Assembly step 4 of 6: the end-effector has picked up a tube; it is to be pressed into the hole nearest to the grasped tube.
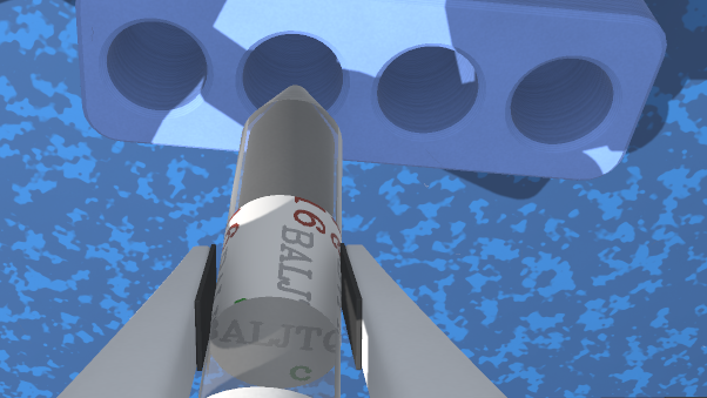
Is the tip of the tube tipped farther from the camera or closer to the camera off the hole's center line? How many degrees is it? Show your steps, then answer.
If it were straight, the tube would be seen about 31° from end-on
It's seen about 31° from end-on
Its rear end leans 31 - 31 = 0°
Final answer: 0°
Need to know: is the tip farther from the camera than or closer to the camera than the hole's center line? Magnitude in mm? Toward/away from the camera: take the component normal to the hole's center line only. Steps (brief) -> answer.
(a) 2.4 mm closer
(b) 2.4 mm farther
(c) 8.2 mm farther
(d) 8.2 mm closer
Tip at (295, 95), hole at (292, 82)
Gap along the axis ≈ 2.1 mm
Pushed straight in, it lands at (295, 91)
Its miss has a component of 8.1 px farther from the camera
Scale that way ≈ 3.41 px/mm
Offset = 8.1 / 3.41 = 2.4 mm
Final answer: b
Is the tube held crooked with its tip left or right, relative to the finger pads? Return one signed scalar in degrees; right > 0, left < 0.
4
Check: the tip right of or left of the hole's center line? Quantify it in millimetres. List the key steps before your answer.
Tip at (295, 95), hole at (292, 82)
Gap along the axis ≈ 2.1 mm
Pushed straight in, it lands at (295, 91)
Its miss has a component of 3.5 px right
Scale that way ≈ 3.93 px/mm
Offset = 3.5 / 3.93 = 0.9 mm
Final answer: 0.9 mm right
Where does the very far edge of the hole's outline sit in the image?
(291, 125)
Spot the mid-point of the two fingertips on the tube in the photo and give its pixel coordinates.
(278, 272)
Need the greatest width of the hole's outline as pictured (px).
101
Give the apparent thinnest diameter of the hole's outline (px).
88
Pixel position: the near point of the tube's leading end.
(295, 85)
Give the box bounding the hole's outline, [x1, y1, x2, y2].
[242, 37, 343, 125]
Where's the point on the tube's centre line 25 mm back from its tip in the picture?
(290, 151)
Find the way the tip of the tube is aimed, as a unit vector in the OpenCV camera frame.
[0.07, -0.63, 0.77]
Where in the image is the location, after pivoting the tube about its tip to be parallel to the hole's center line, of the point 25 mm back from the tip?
(293, 151)
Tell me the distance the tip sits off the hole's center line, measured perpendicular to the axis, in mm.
2.5
